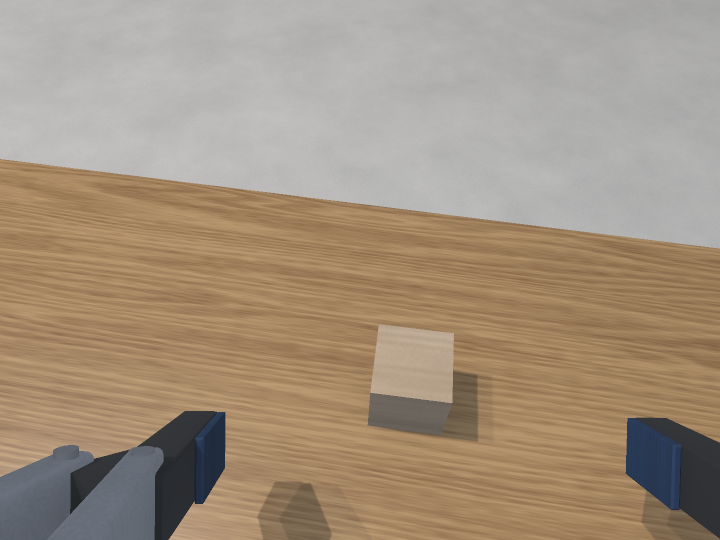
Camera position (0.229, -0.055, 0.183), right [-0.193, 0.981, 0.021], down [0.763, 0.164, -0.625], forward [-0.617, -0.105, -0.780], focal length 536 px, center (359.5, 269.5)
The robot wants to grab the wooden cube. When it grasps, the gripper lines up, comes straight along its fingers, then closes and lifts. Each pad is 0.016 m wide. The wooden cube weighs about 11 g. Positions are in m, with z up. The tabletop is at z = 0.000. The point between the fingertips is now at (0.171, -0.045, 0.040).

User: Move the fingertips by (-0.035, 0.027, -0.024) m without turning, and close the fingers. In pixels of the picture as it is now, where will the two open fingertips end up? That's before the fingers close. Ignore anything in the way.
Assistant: (348, 384) and (667, 389)

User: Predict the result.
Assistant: It's held firmly, and lifts cleanly.

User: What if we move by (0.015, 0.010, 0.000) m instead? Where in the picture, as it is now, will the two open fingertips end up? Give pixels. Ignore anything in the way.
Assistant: (244, 506) and (674, 511)
